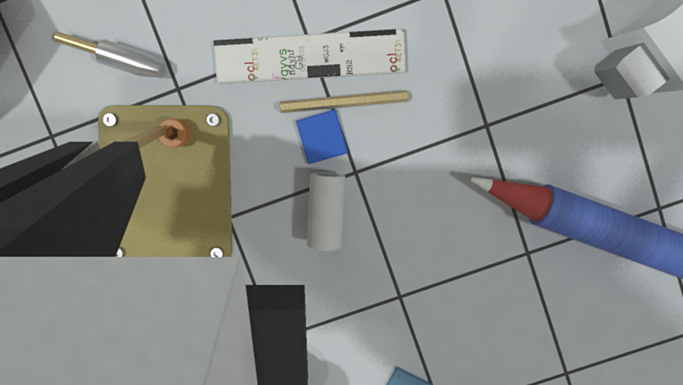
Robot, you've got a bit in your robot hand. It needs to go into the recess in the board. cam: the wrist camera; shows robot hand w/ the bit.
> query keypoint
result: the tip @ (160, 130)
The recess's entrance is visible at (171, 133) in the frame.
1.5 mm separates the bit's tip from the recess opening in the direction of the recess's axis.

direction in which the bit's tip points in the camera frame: [0.00, -0.28, 0.96]
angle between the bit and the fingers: 12°
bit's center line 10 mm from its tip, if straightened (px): (148, 131)
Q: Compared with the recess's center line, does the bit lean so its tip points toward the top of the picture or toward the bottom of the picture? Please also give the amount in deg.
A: 10° up
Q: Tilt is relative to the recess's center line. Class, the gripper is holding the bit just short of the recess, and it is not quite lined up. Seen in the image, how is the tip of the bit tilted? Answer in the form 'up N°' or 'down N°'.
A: up 10°
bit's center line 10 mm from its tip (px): (149, 136)
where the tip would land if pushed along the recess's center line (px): (161, 130)
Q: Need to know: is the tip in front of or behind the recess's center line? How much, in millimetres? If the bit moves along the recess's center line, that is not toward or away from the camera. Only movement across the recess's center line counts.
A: 3 mm behind
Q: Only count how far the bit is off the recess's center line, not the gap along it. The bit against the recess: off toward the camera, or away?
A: away
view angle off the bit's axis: 24°
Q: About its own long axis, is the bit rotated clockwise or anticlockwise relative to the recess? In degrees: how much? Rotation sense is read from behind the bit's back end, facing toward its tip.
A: 6° anticlockwise
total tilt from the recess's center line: 10°
